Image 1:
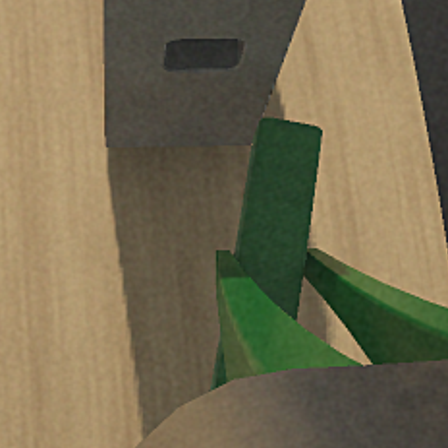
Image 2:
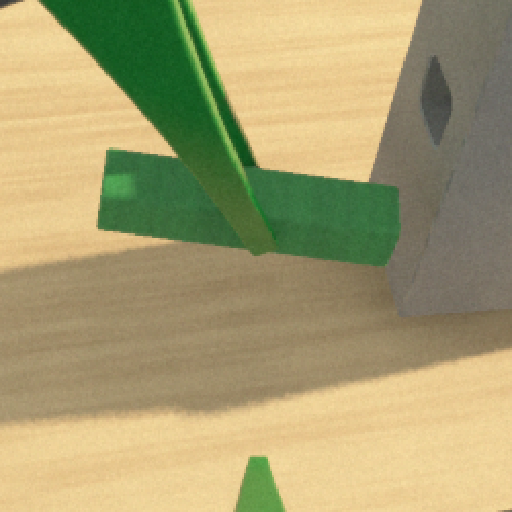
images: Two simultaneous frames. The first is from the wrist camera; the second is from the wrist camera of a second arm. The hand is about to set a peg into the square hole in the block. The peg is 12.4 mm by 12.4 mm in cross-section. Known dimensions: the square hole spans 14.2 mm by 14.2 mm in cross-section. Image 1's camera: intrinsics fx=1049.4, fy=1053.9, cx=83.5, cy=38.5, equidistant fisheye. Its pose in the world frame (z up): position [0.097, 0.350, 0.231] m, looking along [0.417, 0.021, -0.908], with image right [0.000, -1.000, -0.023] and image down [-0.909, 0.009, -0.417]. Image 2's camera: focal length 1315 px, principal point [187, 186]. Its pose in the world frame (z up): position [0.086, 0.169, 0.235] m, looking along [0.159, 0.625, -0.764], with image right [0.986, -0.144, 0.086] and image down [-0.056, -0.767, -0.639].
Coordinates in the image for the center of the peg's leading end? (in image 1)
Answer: [287, 132]

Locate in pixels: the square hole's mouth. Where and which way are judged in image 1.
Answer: [203, 56]

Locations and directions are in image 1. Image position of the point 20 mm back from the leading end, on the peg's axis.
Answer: [273, 229]

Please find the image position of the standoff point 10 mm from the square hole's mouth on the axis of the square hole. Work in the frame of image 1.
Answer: [206, 107]

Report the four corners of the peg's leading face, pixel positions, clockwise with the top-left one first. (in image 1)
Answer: [263, 115], [321, 126], [309, 148], [254, 138]

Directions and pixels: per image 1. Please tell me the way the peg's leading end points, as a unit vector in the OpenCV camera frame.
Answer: [0.21, -0.87, 0.45]

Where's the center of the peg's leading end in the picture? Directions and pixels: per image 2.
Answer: [392, 227]

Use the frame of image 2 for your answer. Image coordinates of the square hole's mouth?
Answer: [434, 101]

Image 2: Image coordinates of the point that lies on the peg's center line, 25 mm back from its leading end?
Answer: [264, 210]

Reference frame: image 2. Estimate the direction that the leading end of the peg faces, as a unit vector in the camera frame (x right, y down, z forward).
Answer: [0.99, 0.13, 0.06]

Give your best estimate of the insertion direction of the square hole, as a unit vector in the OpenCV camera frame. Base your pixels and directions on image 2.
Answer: [0.99, -0.06, 0.16]

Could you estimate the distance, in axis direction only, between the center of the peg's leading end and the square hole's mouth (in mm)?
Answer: 9.3

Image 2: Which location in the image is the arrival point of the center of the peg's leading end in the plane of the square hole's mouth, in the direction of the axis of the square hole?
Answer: [438, 224]

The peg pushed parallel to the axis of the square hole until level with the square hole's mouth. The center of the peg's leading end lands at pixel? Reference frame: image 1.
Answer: [284, 88]

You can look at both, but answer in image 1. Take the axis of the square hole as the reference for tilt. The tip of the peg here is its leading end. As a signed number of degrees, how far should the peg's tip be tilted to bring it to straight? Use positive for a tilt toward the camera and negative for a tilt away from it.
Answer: +4.4°

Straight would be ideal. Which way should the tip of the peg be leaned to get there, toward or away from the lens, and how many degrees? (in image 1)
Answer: Toward the lens, 4.4°

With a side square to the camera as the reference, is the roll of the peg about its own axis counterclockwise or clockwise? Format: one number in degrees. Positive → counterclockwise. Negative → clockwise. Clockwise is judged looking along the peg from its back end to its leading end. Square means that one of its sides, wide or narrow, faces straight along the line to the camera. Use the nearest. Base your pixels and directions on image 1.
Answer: -7.3

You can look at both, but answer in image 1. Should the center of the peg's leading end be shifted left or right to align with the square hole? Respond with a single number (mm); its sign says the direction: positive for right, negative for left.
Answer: -14.8

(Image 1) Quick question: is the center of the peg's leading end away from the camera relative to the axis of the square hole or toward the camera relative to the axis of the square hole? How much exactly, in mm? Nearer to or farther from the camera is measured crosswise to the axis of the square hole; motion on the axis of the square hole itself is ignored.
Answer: 18.5 mm away

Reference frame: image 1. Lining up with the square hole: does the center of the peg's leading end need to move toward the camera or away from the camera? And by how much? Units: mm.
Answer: 18.5 mm toward

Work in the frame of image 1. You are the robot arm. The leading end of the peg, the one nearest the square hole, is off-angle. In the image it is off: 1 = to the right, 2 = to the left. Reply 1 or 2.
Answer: 1

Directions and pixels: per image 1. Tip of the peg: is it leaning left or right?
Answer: Right.
